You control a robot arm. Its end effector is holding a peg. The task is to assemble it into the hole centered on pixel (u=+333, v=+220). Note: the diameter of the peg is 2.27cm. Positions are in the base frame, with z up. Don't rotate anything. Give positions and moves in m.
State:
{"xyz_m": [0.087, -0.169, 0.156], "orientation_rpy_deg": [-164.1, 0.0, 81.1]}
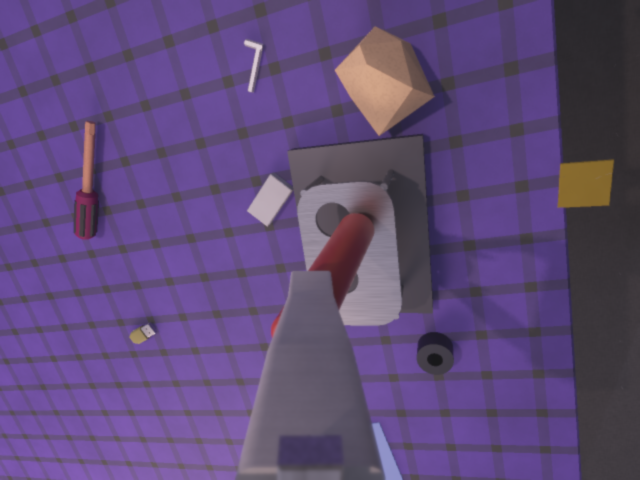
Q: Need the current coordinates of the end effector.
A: [0.087, -0.169, 0.156]

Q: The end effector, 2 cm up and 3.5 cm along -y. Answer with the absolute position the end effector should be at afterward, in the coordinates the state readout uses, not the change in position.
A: [0.087, -0.204, 0.176]
